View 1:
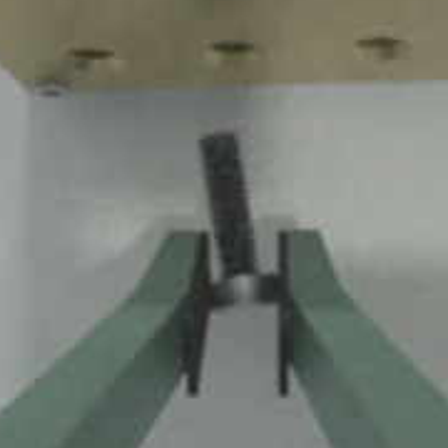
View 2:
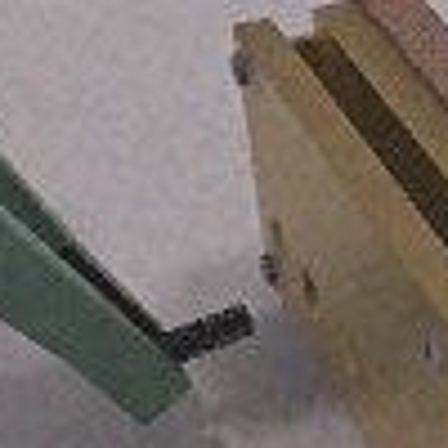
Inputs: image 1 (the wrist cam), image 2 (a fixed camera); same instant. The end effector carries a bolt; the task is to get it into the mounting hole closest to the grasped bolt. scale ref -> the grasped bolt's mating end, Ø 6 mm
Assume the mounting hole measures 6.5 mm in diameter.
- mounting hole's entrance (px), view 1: (232, 54)
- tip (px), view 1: (217, 135)
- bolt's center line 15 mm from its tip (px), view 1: (235, 246)
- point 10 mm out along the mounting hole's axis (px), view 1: (232, 126)
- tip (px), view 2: (247, 319)
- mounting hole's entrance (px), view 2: (310, 292)
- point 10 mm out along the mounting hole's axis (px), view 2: (250, 306)
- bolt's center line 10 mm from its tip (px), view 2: (190, 341)
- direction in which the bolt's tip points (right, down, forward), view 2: [0.88, -0.36, 0.30]
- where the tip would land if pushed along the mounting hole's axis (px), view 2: (309, 304)
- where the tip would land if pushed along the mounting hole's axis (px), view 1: (218, 63)
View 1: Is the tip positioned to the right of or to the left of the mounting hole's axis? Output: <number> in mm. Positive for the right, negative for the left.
-1.9
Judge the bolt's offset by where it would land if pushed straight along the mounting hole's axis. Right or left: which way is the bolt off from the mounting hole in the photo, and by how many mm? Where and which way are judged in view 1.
Left, 1.9 mm
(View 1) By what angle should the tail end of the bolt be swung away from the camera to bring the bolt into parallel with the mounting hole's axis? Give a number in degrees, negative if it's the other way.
-3
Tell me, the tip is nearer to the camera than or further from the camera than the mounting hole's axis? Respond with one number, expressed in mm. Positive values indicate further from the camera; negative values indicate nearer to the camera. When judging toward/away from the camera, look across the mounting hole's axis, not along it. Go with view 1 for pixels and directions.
3.5
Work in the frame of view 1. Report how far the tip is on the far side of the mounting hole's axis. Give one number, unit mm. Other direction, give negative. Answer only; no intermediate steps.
3.5
